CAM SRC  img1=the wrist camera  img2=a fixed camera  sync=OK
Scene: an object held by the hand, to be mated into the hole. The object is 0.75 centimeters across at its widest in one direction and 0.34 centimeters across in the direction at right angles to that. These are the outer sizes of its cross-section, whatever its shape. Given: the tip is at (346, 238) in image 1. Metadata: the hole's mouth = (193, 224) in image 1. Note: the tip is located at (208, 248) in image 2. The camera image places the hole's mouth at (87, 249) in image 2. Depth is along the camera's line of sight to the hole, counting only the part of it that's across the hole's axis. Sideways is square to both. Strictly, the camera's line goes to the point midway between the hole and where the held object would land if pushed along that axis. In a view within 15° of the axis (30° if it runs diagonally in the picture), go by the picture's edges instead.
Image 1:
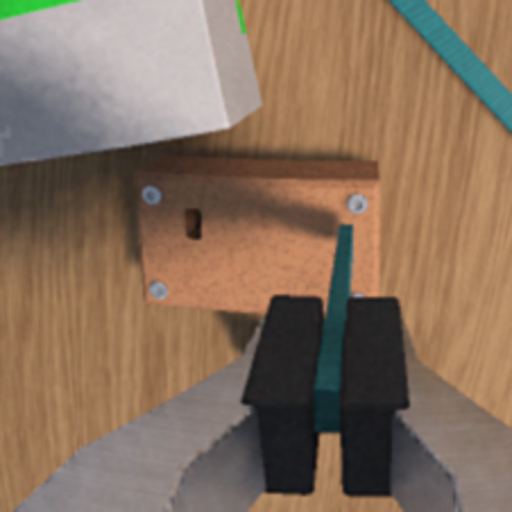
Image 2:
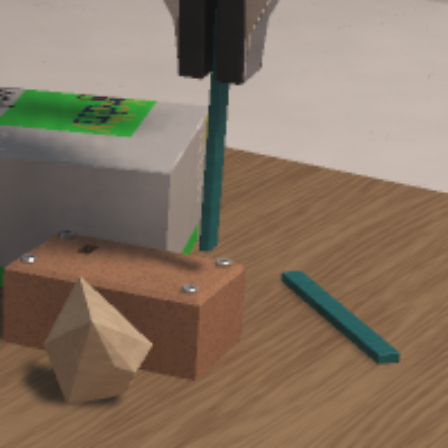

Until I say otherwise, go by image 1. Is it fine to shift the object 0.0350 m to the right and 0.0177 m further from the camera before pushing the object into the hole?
No. That move goes the wrong way. Shift the object 0.0350 m to the left and 0.0177 m further from the camera. Then push it straight in.
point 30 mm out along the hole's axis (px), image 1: (156, 264)
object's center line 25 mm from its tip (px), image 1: (342, 275)
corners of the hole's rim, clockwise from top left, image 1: (184, 207), (200, 208), (202, 240), (185, 238)
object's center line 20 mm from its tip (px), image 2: (212, 183)
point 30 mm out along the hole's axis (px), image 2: (91, 153)
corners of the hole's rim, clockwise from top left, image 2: (75, 252), (87, 244), (100, 246), (88, 254)
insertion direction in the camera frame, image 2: [-0.04, 0.89, 0.45]
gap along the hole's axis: 0.0070 m
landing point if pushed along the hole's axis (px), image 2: (206, 270)
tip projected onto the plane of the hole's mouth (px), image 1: (347, 229)
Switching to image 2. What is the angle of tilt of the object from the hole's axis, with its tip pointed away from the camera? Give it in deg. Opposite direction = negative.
-1
